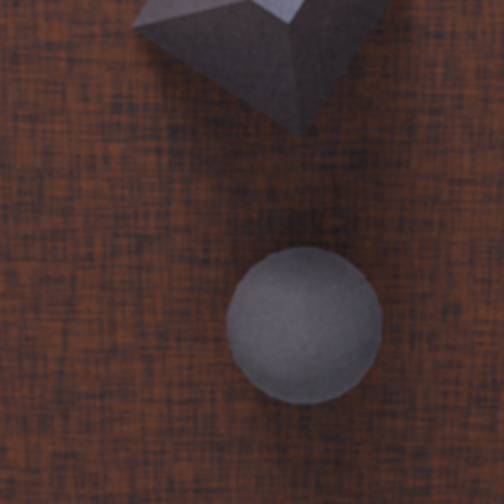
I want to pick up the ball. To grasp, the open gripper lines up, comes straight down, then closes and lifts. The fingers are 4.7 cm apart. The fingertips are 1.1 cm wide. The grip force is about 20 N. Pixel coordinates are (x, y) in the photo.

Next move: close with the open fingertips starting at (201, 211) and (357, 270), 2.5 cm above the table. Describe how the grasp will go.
A finger hits the ball on the way in.
